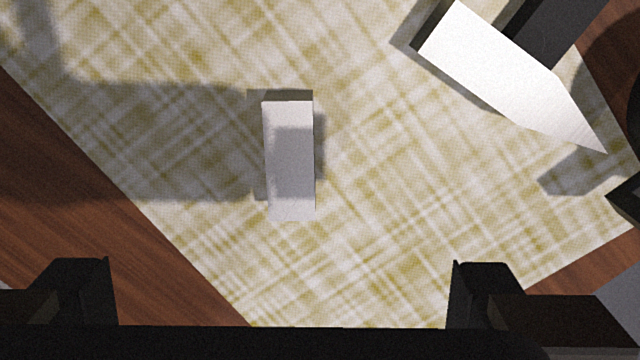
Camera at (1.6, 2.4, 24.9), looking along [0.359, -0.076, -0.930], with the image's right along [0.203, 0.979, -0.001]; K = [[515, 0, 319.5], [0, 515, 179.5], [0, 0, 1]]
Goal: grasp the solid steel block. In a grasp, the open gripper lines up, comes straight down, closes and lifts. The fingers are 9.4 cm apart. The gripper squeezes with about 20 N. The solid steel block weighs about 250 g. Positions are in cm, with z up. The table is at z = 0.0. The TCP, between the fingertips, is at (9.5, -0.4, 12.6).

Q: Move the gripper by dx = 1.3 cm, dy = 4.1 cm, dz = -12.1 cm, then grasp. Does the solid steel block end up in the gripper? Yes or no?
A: No

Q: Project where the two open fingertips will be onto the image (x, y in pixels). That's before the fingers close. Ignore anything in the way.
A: (291, 161) and (478, 163)
